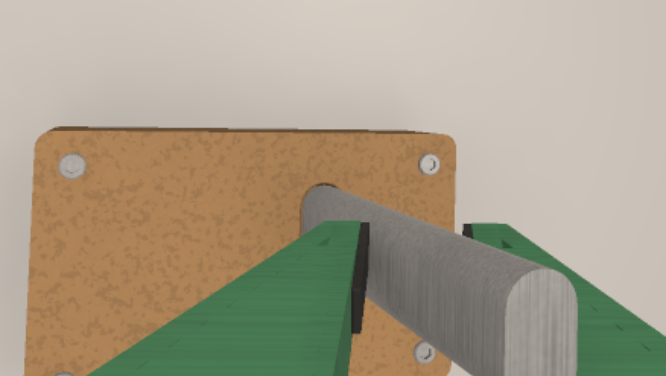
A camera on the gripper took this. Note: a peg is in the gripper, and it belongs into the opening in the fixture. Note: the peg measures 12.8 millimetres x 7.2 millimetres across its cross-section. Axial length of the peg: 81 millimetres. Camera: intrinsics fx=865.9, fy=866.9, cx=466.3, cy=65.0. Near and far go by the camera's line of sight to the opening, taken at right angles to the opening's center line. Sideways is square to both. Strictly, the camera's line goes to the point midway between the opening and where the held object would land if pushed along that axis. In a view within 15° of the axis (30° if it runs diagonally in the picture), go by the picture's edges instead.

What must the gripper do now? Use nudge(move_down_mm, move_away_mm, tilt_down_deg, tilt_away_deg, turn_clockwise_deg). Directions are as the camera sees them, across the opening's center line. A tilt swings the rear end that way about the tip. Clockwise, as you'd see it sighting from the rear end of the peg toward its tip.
nudge(0.0, 0.1, 0, 0, 0)

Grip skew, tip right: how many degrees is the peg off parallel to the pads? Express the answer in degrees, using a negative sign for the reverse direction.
-20
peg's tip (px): [323, 222]
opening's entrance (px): [323, 222]
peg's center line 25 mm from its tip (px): [363, 244]
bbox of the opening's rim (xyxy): [300, 183, 345, 260]
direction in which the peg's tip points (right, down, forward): [-0.39, 0.04, 0.92]
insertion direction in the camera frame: [-0.39, 0.04, 0.92]
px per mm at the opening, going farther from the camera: 5.5

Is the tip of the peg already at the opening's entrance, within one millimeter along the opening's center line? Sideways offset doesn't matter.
yes
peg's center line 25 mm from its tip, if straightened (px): [362, 244]
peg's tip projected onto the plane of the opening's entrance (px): [322, 221]
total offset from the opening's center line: 0.1 mm
